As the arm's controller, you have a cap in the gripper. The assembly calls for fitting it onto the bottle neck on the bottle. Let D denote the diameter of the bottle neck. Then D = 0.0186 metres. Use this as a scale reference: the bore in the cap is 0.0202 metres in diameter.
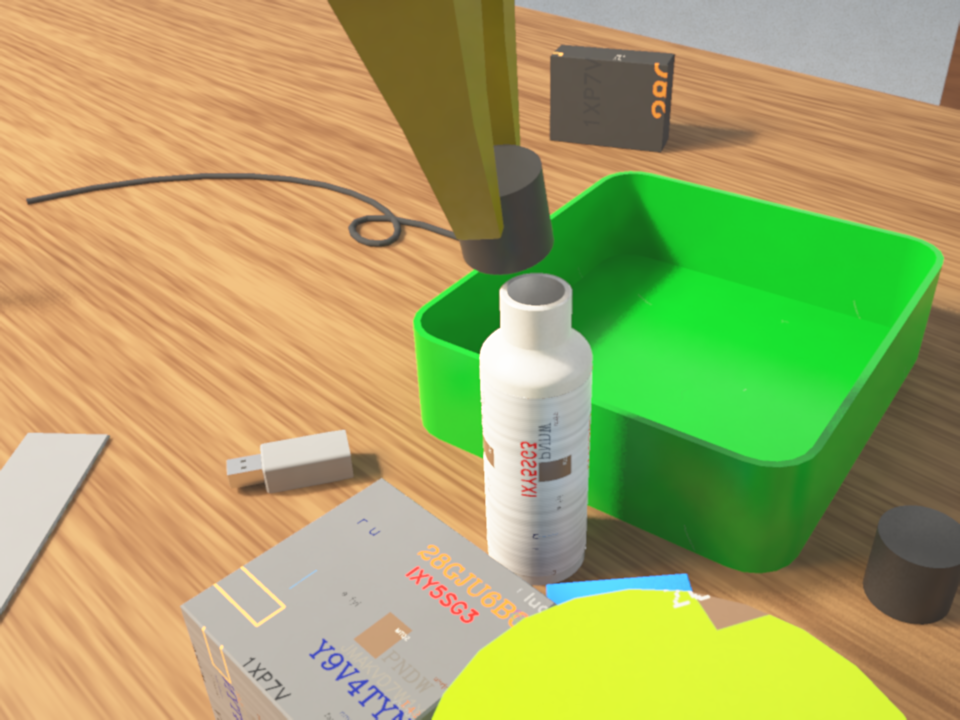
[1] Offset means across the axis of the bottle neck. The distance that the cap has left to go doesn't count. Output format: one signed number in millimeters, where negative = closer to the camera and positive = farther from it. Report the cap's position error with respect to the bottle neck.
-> 11.1

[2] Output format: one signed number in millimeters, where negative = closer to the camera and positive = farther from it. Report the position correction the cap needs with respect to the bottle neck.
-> -11.1

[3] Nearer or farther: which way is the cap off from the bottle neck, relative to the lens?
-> Farther

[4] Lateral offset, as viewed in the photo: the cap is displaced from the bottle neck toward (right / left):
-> Left

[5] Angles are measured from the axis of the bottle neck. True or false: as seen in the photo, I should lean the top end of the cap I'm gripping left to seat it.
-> False

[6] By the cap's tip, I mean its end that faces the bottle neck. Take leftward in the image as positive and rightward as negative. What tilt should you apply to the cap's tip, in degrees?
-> 8°

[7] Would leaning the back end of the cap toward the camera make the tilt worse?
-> Yes

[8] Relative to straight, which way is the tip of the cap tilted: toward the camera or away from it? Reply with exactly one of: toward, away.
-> away

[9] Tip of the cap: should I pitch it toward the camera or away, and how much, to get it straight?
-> Toward, 8°
